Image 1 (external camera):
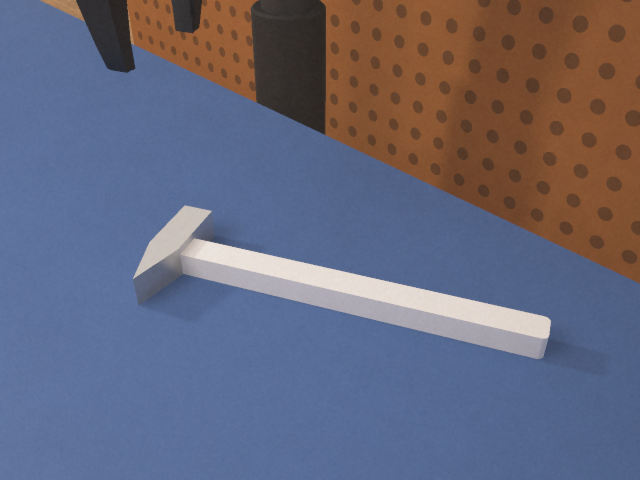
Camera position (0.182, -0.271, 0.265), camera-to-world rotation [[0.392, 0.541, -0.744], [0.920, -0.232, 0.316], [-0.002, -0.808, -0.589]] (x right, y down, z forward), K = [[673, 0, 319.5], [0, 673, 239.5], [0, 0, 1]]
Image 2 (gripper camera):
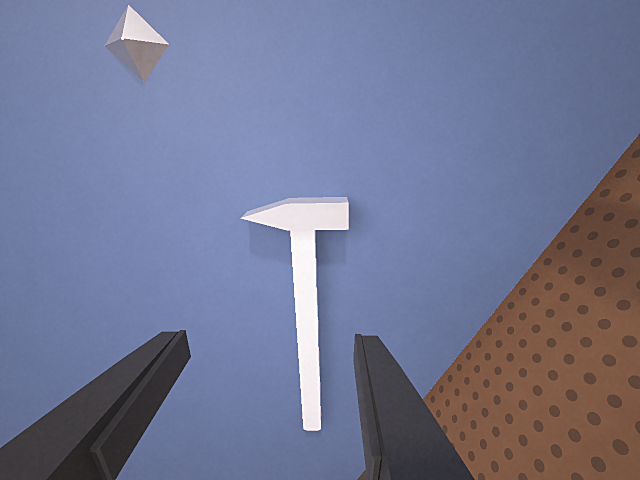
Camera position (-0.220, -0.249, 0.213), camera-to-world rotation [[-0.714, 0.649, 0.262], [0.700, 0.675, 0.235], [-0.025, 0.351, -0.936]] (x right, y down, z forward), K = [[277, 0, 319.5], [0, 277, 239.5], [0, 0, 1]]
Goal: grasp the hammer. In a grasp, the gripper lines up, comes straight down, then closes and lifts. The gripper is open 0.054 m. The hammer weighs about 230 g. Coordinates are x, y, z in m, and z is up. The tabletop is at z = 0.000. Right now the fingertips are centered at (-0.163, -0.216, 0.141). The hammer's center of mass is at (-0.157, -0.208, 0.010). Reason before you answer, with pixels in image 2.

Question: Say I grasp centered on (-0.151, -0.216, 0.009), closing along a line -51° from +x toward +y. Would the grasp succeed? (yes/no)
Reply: Open fingertips: (258, 229) and (327, 237)
Their height above the table: 0.009 m
Way in: clear.
The fingers overlap it by 0.006 m from their tips.
Width at the pads: 0.023 m
Once gripped, the pads press on it head-on.
Weight: about 230 g
Center of mass: (306, 236), 0.003 m horizontally from the middle of where it's gripped
The pads can hold that.
Answer: yes
